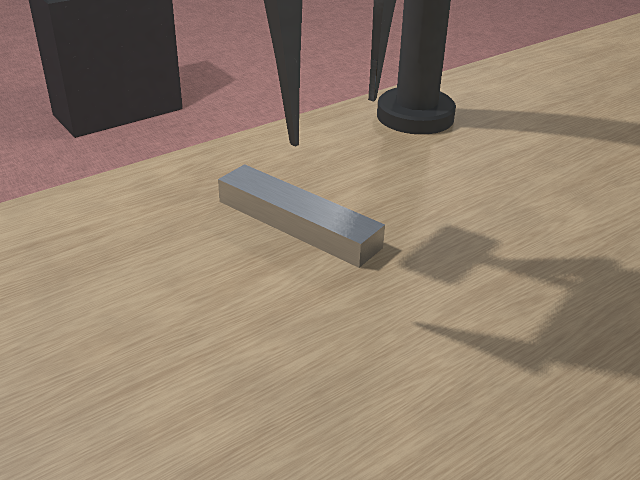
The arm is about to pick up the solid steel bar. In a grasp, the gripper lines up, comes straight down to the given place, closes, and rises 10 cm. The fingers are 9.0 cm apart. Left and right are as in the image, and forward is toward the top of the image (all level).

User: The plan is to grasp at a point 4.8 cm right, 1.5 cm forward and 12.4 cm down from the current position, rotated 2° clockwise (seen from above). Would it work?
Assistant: No.
